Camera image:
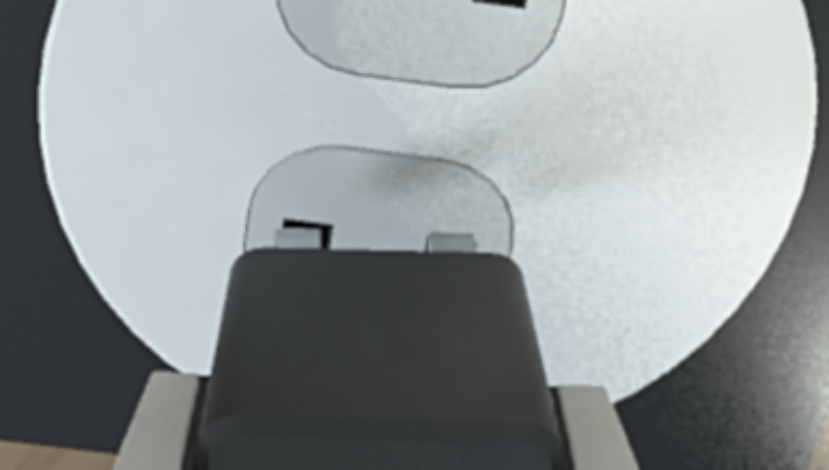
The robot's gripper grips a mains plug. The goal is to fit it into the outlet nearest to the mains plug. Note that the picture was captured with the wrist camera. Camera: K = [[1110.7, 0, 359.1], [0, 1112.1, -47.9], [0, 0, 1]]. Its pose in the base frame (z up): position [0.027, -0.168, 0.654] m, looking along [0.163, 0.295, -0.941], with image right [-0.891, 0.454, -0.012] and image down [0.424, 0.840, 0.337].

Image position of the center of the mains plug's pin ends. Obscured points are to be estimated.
[374, 240]
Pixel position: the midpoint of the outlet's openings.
[378, 245]
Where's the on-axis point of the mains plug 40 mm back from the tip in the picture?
[377, 447]
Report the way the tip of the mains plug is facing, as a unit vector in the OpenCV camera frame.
[0.00, -0.32, 0.95]
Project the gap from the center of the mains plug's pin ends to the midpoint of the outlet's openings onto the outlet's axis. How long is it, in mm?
7.4 mm
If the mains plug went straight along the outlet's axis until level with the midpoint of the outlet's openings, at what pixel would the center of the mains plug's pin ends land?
[374, 212]
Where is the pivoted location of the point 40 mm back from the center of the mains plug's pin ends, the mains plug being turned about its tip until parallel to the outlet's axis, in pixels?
[374, 451]
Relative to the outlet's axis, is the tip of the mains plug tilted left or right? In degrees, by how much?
Left, 1°
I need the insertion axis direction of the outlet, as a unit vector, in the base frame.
[0.00, 0.00, -1.00]
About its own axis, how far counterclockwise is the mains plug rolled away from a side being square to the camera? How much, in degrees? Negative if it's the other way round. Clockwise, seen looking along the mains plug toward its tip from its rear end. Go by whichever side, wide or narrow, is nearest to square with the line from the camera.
-2
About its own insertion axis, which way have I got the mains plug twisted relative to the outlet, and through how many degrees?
Counterclockwise, through 6 degrees.
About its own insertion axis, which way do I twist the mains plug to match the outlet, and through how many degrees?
Clockwise, through 6 degrees.
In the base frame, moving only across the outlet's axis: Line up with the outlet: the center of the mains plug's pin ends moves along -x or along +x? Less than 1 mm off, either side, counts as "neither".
+x
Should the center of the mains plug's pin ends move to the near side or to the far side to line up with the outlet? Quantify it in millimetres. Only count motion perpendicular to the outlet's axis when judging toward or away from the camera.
Far side, 5.8 mm
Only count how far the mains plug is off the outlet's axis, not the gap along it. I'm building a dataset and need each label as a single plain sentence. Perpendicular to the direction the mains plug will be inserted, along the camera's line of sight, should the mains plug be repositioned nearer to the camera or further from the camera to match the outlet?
It should be repositioned further from the camera.
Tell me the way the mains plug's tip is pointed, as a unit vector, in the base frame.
[0.01, 0.01, -1.00]
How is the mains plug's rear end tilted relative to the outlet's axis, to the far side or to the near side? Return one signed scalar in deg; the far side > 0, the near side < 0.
-1
